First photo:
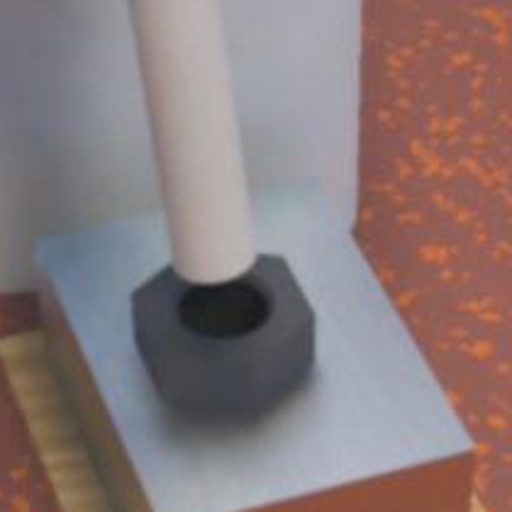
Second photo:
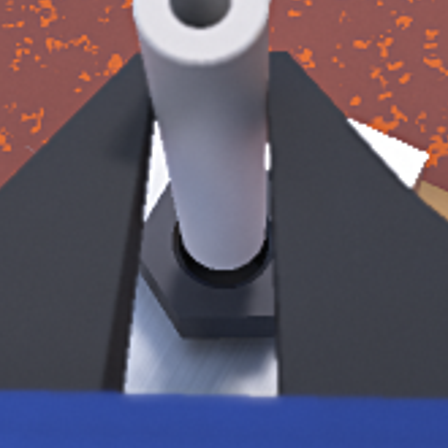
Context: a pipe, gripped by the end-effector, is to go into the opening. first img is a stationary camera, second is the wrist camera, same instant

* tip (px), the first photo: (214, 258)
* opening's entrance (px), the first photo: (222, 303)
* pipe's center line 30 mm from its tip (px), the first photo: (181, 57)
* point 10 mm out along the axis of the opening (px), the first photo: (220, 246)
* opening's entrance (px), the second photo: (223, 240)
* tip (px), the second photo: (223, 228)
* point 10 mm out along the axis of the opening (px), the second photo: (222, 212)
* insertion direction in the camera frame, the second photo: [0.11, 0.48, 0.87]
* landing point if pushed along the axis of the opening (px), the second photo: (223, 249)
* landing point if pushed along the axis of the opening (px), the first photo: (215, 299)
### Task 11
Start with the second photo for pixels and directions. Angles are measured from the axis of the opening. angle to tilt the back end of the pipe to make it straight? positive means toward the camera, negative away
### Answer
-9°
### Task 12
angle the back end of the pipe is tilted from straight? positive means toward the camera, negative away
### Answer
+9°
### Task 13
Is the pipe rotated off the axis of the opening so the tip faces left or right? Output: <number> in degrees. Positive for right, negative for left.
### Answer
1
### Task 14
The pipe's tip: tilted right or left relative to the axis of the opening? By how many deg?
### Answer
right, 1°
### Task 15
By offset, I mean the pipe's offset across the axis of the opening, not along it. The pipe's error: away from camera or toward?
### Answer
Toward the camera.
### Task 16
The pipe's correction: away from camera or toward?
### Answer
Away from the camera.
